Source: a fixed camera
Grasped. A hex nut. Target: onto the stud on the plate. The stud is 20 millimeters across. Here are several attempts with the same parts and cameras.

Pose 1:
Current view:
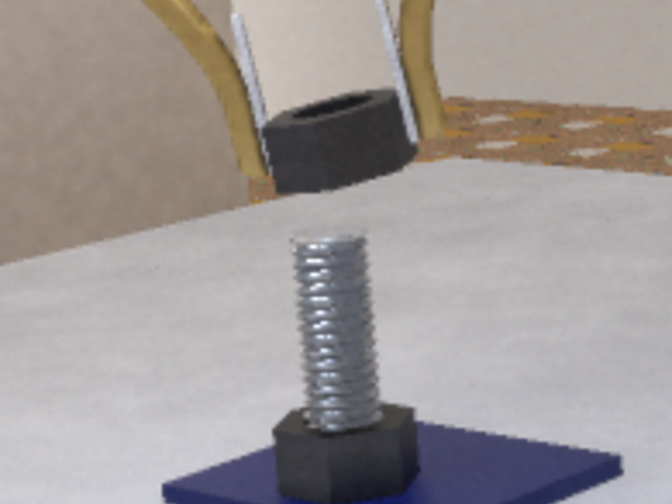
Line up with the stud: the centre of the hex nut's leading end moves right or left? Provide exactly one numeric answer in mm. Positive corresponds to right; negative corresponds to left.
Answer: -6.2
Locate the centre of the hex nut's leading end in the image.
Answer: [348, 174]
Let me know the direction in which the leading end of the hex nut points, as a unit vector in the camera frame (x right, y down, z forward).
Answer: [0.24, 0.96, 0.13]

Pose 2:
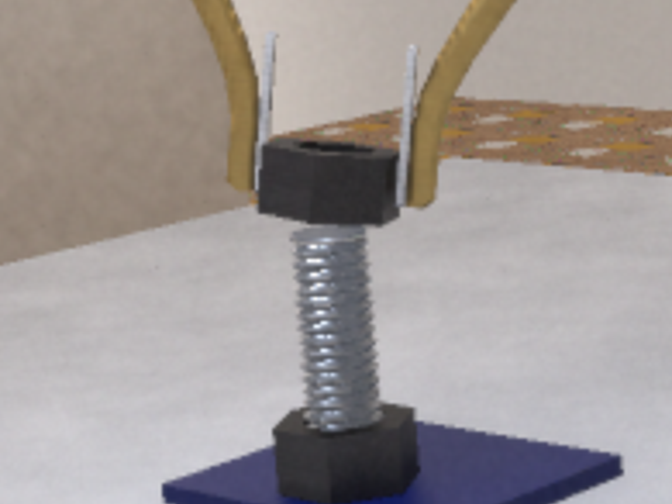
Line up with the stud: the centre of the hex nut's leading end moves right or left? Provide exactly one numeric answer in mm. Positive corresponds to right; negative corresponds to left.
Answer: -0.3
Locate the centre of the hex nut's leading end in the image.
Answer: [328, 215]
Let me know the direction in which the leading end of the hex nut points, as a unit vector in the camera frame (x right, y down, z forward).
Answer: [-0.08, 0.99, 0.09]

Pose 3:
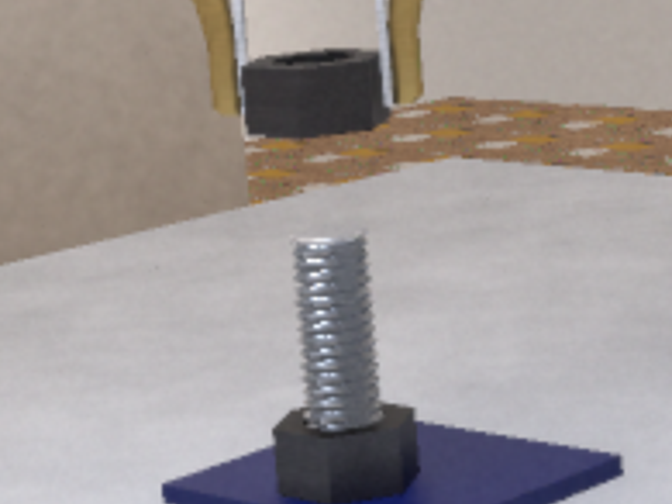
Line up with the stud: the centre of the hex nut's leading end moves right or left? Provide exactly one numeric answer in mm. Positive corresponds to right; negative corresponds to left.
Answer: 0.0
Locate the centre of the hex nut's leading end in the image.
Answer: [319, 127]
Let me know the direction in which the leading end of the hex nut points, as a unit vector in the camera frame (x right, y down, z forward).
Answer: [0.08, 0.99, 0.13]

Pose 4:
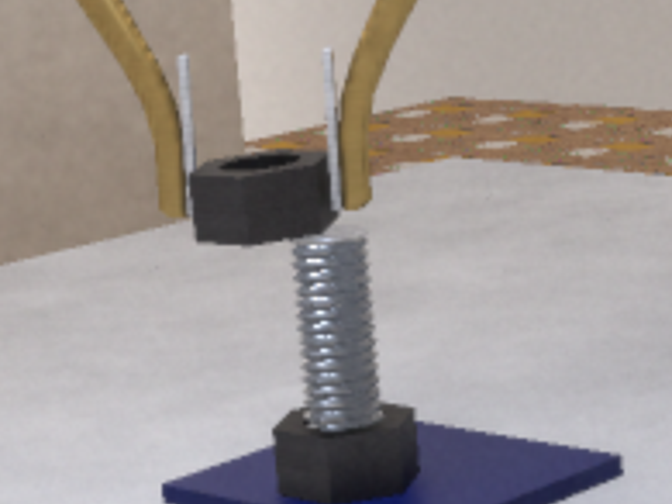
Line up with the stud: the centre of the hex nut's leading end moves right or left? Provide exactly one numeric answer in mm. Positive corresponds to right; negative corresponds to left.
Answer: +14.6
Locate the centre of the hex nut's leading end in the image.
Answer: [268, 230]
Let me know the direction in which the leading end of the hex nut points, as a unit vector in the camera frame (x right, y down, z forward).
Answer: [0.12, 0.98, 0.14]

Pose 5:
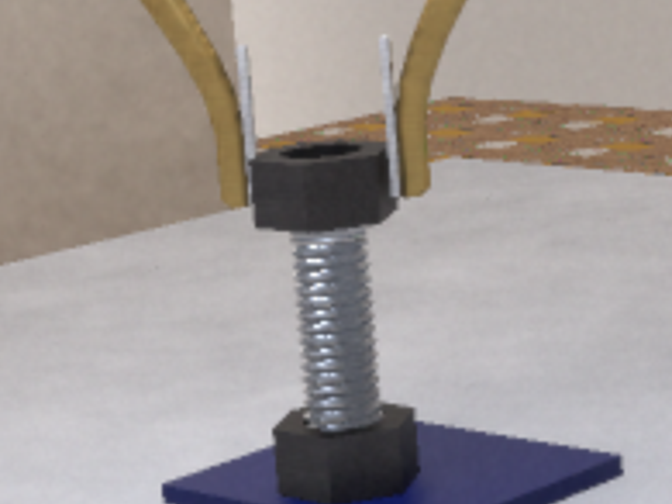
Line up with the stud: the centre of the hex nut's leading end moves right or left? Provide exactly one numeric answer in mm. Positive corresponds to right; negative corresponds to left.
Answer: 0.0
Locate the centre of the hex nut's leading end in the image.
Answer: [327, 219]
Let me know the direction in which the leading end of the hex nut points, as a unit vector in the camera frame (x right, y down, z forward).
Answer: [0.09, 0.99, 0.13]

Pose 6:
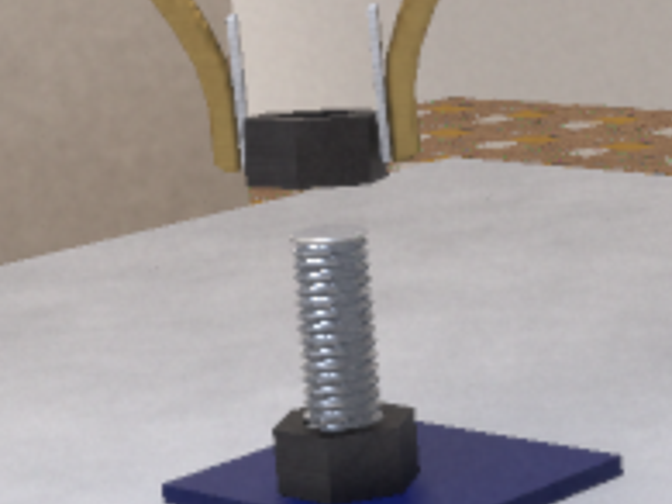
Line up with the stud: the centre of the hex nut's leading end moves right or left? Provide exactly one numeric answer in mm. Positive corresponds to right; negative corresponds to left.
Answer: +1.5
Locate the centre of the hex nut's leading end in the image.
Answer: [317, 182]
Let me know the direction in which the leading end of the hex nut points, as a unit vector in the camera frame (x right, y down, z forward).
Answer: [0.05, 1.00, 0.06]

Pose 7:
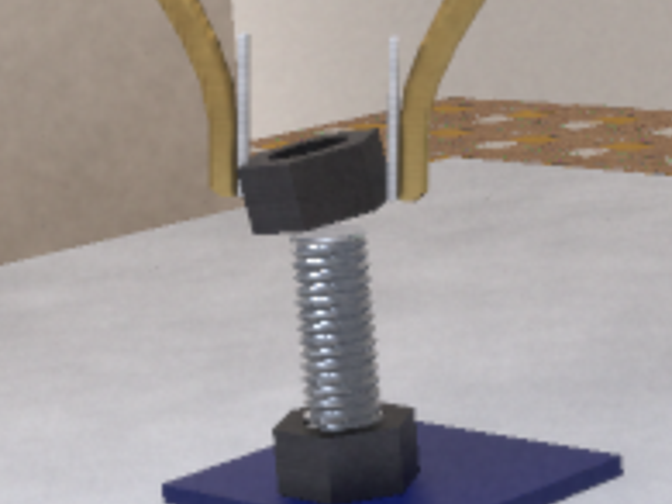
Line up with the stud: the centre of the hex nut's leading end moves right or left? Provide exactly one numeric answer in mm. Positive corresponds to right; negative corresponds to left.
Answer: +0.6
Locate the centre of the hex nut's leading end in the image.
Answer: [324, 214]
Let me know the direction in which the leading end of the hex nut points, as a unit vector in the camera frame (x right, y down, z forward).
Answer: [0.24, 0.96, 0.12]
